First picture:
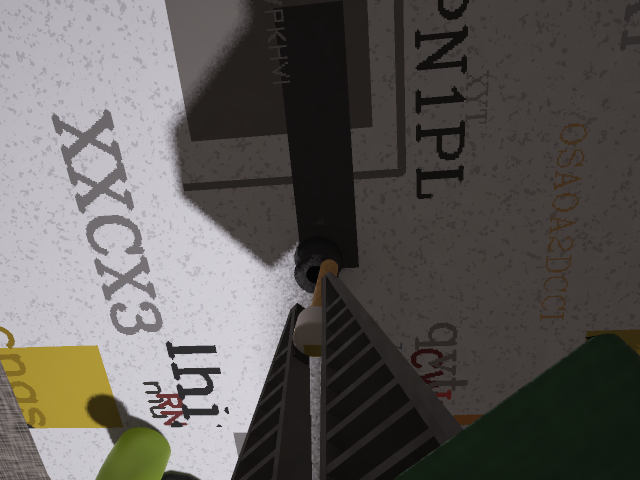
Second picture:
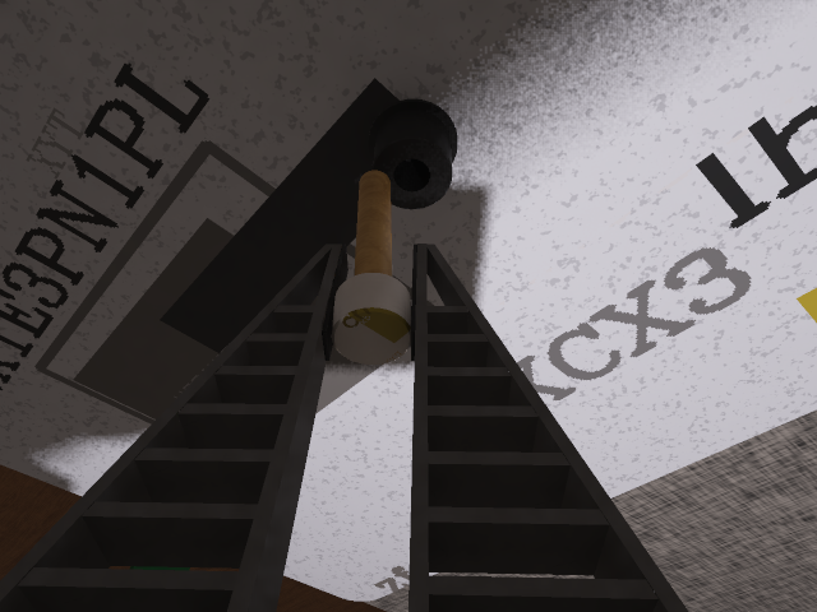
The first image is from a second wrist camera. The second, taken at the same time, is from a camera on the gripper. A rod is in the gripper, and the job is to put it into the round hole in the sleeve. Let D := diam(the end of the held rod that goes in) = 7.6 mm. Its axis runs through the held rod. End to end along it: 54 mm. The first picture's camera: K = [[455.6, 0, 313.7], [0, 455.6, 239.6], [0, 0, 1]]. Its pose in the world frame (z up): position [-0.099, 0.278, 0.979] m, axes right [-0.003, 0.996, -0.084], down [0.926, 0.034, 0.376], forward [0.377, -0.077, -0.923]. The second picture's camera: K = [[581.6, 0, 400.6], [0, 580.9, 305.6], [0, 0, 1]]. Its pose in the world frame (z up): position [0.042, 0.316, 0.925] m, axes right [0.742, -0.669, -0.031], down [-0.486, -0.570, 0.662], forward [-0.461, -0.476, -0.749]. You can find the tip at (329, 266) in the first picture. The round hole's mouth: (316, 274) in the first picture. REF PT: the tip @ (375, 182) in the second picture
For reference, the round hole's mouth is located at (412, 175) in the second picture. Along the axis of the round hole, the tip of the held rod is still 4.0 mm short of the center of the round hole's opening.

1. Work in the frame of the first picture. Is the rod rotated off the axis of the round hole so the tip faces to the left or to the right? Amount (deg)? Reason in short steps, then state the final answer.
Tip at (329, 266)
50 mm back along its center line: (315, 333)
If it were straight, that would be at (321, 330)
The difference has a component of 6.2 px to the left
At about 2.98 px/mm, that's 6.2 / 2.98 = 2.1 mm
Its back end leans asin(2.1 / 50) = 2° that way, so its tip points to the right
Answer: 2° right
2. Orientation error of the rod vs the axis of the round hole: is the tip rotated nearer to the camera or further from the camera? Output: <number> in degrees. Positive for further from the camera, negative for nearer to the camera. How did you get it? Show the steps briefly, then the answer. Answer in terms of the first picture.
Tip at (329, 266)
50 mm back along its center line: (315, 333)
If it were straight, that would be at (321, 330)
The difference has a component of 4.8 px further from the camera
At about 2.52 px/mm, that's 4.8 / 2.52 = 1.9 mm
Its back end leans asin(1.9 / 50) = 2° that way, so its tip points nearer to the camera
Answer: -2
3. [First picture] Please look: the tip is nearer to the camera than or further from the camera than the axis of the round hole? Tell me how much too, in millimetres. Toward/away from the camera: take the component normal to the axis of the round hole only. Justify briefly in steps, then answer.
The first picture: tip at (329, 266), round hole at (316, 274)
The second picture: tip at (375, 182), round hole at (412, 175)
Let g be the gap along the axis, d the offset away from the first picture's camera, and s the offset to the right in the first picture
s ≈ 5.3 mm
In the first picture it looks -4.8 mm out along the axis: 0.45 g + 0.89 d - 0.03 s = -4.8
In the second picture it looks 1.9 mm out along the axis: 0.48 g - 0.51 d - 0.71 s = 1.9
Solving: g = 4.1 mm, d = -7.3 mm
Answer: 7.3 mm nearer
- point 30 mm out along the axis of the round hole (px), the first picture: (310, 309)
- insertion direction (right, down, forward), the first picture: [0.08, -0.38, 0.92]
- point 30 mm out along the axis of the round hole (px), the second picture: (409, 246)
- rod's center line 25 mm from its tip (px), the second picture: (373, 242)
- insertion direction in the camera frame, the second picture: [0.03, -0.66, 0.75]
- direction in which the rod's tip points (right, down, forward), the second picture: [-0.02, -0.67, 0.74]
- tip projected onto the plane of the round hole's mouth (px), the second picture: (376, 174)
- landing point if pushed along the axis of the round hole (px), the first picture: (330, 262)
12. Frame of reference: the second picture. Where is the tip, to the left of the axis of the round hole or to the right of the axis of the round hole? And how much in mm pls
8.9 mm left
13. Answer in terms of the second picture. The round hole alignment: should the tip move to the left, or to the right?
right
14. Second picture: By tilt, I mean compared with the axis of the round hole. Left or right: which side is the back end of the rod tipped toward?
Right
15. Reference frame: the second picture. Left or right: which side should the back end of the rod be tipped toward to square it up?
Left
